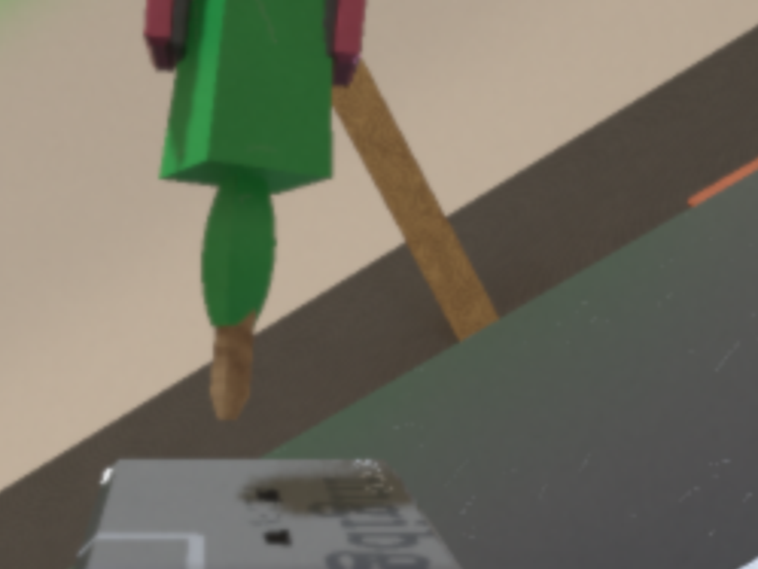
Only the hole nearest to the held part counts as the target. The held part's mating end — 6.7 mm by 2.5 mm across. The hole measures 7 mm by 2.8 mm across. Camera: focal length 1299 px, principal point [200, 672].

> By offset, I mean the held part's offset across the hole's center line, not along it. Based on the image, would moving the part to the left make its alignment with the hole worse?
Yes

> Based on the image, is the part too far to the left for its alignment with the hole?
Yes

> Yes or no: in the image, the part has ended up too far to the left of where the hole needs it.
Yes

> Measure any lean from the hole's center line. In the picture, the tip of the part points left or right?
left

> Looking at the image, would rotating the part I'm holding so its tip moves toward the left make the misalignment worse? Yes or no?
Yes

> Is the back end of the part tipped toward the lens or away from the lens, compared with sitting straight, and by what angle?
Away from the lens, 9°
